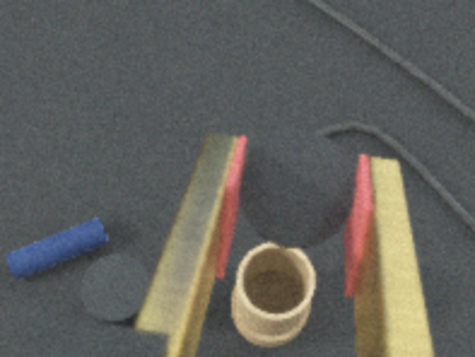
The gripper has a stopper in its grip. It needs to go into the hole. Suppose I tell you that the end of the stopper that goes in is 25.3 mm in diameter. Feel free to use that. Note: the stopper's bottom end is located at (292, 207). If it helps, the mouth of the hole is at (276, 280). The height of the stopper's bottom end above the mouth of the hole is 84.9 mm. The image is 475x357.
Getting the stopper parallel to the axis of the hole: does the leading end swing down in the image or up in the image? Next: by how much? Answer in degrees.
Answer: 12° down

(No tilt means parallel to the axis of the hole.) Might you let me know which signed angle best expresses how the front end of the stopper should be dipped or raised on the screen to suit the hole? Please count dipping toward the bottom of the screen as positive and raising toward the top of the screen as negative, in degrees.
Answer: +12°

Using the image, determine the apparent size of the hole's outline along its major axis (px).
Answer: 68

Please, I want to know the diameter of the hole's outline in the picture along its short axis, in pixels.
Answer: 67

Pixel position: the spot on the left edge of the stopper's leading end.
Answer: (253, 206)

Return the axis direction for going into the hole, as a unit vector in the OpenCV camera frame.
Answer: [-0.07, 0.39, 0.92]

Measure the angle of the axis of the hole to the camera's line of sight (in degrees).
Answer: 14

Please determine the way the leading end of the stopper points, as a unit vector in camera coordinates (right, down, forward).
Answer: [-0.03, 0.20, 0.98]

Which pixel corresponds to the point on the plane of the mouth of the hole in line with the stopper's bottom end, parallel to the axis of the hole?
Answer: (276, 279)

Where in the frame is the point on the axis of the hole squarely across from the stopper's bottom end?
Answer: (292, 207)
